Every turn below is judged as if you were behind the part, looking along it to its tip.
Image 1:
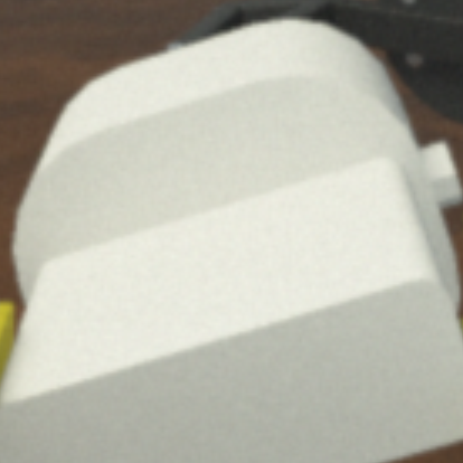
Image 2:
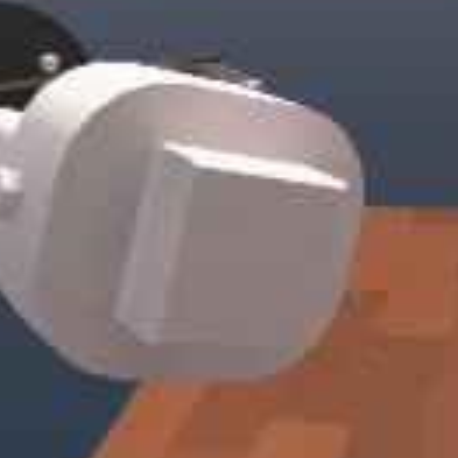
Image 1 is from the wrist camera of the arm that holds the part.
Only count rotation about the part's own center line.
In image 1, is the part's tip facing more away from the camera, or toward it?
Away
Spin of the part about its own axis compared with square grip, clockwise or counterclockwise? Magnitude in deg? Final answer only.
20° counterclockwise
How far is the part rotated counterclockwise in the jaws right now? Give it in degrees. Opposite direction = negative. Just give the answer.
20
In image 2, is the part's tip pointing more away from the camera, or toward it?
Toward
